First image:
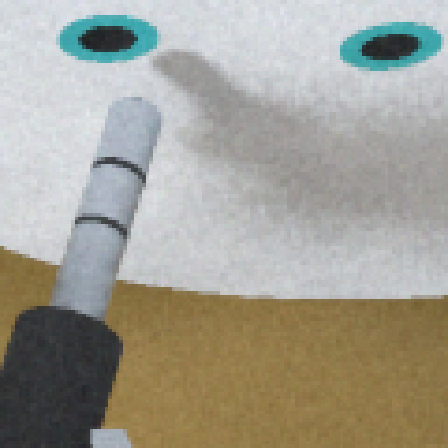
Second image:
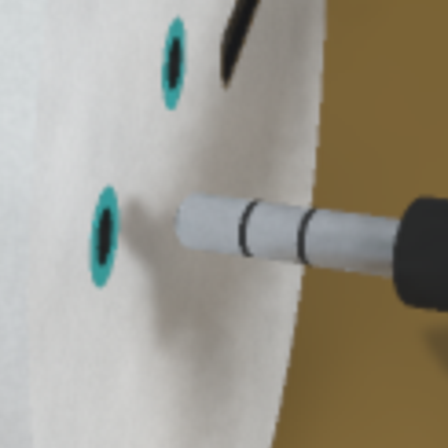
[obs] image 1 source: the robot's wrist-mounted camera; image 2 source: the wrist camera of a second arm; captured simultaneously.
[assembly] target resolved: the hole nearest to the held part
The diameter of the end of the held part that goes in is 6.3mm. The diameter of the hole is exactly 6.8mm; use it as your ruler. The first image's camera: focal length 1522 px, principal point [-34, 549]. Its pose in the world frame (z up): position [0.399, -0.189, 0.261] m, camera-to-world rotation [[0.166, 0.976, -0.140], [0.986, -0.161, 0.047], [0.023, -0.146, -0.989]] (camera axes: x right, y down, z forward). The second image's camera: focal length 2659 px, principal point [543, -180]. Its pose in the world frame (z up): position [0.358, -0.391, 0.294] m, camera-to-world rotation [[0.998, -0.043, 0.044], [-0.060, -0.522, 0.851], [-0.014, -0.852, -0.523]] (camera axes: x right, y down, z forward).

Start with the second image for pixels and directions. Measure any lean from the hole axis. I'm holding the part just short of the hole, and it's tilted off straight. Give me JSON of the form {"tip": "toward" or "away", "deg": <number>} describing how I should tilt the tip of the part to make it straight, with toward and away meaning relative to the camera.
{"tip": "toward", "deg": 18.0}
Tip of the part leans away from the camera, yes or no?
Yes
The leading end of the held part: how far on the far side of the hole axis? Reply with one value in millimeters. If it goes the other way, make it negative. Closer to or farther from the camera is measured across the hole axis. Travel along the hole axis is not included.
+2.2
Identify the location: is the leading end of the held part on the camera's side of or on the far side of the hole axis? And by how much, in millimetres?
Far side, 2.2 mm
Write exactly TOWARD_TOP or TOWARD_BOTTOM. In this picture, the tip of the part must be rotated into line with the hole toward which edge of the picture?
TOWARD_BOTTOM
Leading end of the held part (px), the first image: [137, 108]
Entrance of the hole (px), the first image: [108, 39]
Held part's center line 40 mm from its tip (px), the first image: [44, 417]
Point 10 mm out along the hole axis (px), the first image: [107, 121]
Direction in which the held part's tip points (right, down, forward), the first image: [0.28, -0.91, 0.30]
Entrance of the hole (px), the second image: [104, 236]
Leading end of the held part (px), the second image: [185, 219]
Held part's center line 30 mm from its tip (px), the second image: [418, 251]
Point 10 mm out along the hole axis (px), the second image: [190, 243]
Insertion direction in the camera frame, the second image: [-0.99, -0.05, 0.11]
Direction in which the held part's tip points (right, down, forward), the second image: [-0.91, -0.05, 0.42]
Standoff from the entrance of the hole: 8.6 mm
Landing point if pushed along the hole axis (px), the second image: [111, 214]
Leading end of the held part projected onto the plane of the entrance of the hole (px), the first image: [138, 37]
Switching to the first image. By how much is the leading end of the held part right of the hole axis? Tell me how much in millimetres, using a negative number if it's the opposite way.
+3.4
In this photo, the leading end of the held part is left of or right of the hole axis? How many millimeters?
Right, 3.4 mm
